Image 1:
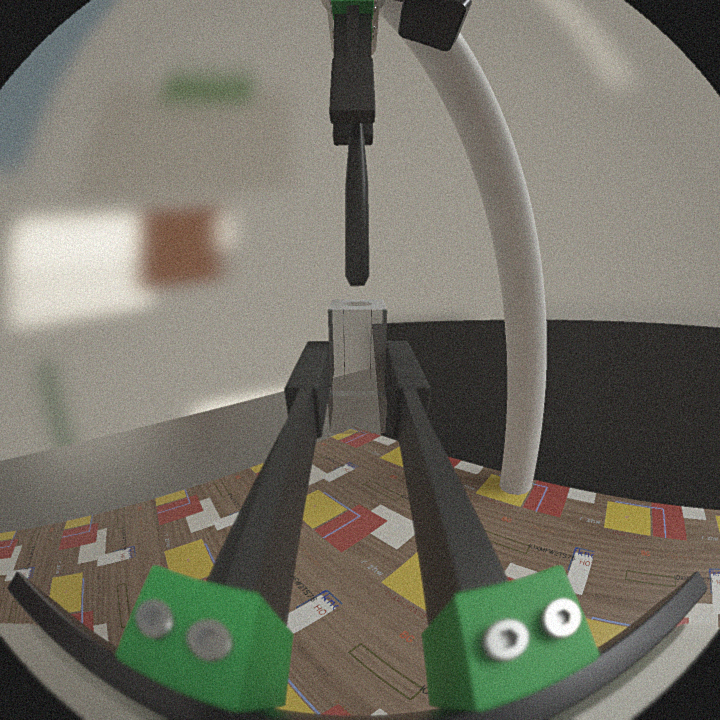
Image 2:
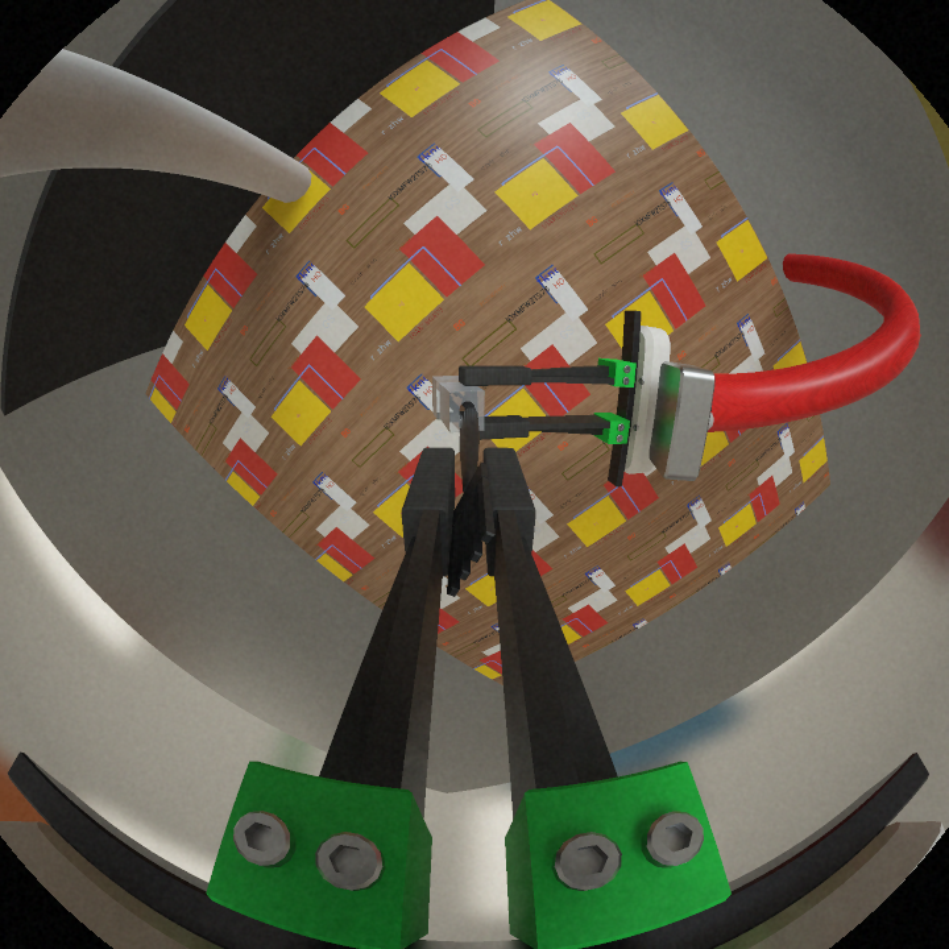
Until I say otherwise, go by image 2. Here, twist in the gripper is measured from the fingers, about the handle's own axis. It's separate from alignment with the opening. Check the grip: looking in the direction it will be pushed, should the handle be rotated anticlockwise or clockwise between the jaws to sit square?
It should be rotated anticlockwise between the jaws.
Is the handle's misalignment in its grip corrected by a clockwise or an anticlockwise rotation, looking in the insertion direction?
Anticlockwise
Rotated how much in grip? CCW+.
-27°
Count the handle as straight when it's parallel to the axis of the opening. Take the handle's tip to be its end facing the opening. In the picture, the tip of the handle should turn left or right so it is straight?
left
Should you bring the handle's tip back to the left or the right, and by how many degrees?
The left, 13°
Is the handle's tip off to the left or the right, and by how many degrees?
The right, 13°
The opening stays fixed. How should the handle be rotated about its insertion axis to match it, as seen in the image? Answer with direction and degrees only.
counterclockwise 27 degrees
